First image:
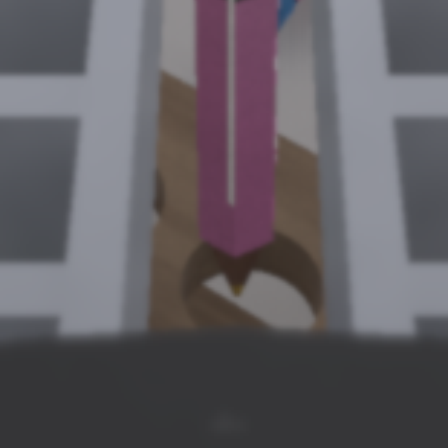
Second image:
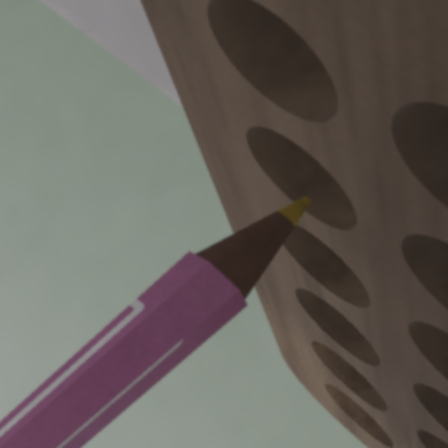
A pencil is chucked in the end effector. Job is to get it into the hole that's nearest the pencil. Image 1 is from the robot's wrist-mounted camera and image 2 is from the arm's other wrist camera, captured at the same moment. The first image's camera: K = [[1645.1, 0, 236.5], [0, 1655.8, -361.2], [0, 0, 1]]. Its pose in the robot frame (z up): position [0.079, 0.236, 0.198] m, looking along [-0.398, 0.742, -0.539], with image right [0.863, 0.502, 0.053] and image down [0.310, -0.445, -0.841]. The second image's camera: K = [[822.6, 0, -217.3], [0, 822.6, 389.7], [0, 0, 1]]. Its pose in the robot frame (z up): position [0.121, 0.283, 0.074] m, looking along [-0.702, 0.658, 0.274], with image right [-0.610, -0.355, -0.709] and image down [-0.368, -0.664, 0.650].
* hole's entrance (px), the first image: (251, 286)
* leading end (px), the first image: (237, 293)
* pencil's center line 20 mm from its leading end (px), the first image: (237, 167)
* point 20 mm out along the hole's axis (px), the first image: (263, 161)
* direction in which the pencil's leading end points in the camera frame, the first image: [0.00, 0.84, 0.54]
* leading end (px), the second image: (307, 199)
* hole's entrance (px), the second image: (299, 178)
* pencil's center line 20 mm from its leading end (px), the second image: (160, 329)
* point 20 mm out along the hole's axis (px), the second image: (148, 302)
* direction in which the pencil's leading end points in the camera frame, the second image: [0.67, -0.68, -0.29]
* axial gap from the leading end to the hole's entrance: 1.1 mm
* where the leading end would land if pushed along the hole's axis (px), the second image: (316, 192)
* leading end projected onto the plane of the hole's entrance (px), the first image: (236, 299)
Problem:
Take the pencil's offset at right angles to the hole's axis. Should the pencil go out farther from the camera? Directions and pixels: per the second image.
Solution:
Yes
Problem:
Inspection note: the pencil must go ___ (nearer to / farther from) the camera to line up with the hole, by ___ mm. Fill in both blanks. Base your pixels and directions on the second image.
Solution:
Farther from, 0.7 mm
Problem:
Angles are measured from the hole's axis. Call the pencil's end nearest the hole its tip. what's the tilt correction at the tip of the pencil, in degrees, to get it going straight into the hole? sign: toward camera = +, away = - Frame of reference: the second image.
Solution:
-2°
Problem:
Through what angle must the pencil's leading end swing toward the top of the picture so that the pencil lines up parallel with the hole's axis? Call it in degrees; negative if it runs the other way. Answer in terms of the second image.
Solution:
-3
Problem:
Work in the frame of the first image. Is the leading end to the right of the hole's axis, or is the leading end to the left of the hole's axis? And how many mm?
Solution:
1.5 mm left
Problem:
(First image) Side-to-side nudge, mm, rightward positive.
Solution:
1.5 mm
